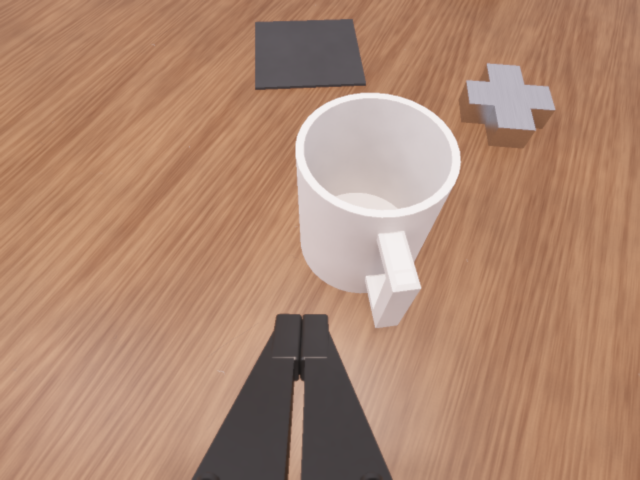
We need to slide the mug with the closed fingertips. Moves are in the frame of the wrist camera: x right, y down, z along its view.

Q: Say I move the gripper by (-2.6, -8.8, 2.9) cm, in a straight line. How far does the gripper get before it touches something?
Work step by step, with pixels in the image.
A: Path of the gripper's tip: (302, 324) to (252, 132)
Height above the table: 6.3 cm to 8.1 cm
Nothing is in the way.
Answer: All the way

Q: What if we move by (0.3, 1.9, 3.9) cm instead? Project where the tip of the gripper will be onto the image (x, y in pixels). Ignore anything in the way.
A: (311, 343)

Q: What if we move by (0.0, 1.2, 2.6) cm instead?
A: (304, 336)

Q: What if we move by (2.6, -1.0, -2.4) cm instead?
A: (373, 311)

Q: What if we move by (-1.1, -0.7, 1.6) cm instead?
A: (278, 301)

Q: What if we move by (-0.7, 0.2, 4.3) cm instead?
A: (293, 310)

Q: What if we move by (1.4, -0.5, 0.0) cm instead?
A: (337, 313)

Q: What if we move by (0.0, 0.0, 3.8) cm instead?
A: (305, 307)
